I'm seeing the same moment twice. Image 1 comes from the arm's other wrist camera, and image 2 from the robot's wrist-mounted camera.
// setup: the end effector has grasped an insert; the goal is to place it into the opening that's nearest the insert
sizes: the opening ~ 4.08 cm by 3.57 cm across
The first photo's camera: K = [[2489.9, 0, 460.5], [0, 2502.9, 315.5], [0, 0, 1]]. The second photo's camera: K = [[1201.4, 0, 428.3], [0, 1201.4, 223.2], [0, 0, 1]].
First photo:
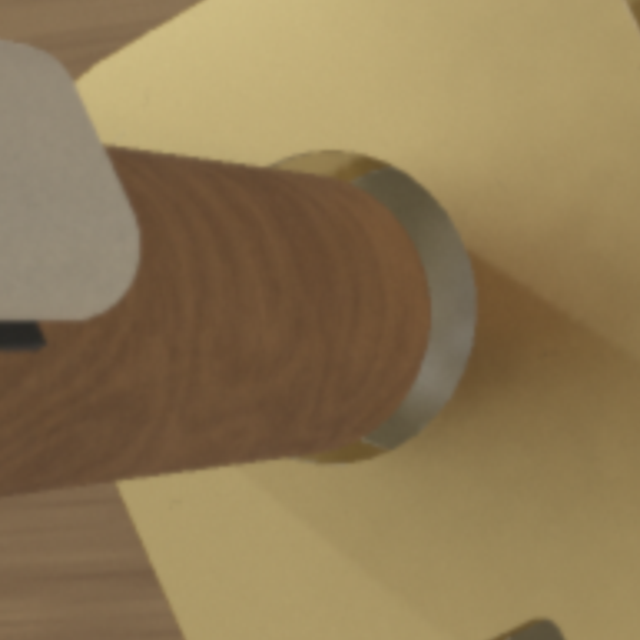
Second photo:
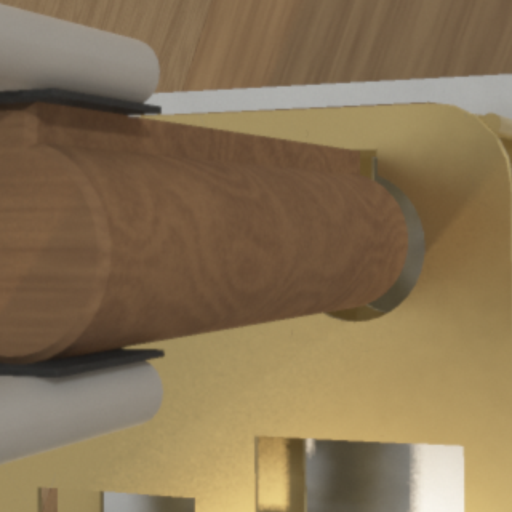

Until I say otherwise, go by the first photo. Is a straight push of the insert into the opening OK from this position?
Yes. It's lined up and straight, so slide it straight in.
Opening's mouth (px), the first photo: (327, 307)
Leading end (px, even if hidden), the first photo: (303, 314)
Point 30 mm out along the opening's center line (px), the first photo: (217, 306)
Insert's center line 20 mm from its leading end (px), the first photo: (230, 313)
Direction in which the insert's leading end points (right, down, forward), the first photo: [0.32, 0.00, 0.95]
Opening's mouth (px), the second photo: (353, 246)
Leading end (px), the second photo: (346, 240)
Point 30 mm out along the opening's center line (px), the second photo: (299, 249)
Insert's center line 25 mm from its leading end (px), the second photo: (301, 242)
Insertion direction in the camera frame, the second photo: [0.32, 0.00, 0.95]
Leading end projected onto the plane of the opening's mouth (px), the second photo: (353, 240)
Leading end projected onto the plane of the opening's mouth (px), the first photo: (316, 314)
